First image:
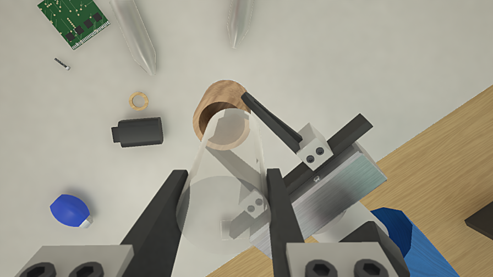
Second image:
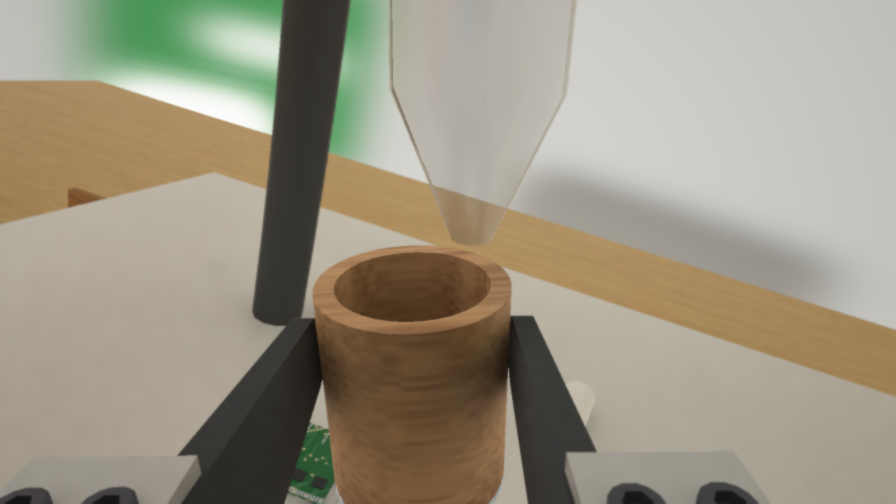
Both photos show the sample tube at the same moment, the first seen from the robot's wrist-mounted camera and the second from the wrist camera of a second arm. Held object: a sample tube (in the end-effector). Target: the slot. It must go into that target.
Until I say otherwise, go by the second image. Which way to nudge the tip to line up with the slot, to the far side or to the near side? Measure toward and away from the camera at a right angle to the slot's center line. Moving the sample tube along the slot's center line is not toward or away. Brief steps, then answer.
The second image: tip at (471, 238), slot at (412, 282)
The first image: tip at (235, 119), slot at (221, 123)
Let g be the gap along the axis, d the offset away from the second image's camera, and s the offset to the right in the second image
s ≈ 10.8 mm
In the second image it looks 7.4 mm out along the axis: 0.9 g + 0.44 d - 0.03 s = 7.4
In the first image it looks 7.0 mm across the axis (right is positive): -0.88 d + 0.47 s = 7.0
Solving: g = 9.7 mm, d = -2.2 mm
So: far side

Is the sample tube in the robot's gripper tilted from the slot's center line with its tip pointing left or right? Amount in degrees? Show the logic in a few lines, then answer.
Tip at (471, 238)
30 mm back along its center line: (479, 58)
If it were straight, that would be at (472, 58)
The difference has a component of 6.6 px right
At about 6.4 px/mm, that's 6.6 / 6.4 = 1.0 mm
Its tail end leans asin(1.0 / 30) = 2° that way, so its tip points left
So: left, 2°

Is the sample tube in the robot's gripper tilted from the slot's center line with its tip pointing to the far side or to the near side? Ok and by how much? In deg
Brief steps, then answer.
If it were straight, the sample tube would be seen about 69° from end-on
It's seen about 70° from end-on
Its tail end leans 70 - 69 = 1° to the far side, so its tip points to the near side
So: near side, 1°
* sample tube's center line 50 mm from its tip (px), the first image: (230, 154)
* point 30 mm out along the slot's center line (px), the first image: (217, 143)
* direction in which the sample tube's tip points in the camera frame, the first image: [0.00, -0.37, 0.93]
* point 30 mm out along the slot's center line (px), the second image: (406, 120)
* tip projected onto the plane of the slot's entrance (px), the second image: (470, 286)
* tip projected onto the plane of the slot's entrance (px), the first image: (235, 114)

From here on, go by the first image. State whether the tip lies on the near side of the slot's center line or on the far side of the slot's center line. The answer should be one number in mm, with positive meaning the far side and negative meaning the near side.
-8.2

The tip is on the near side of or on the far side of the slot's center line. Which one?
near side

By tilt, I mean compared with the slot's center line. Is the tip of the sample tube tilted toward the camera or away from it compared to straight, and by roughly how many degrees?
Away from the camera, 2°

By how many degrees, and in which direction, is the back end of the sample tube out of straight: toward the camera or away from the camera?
2°, toward the camera
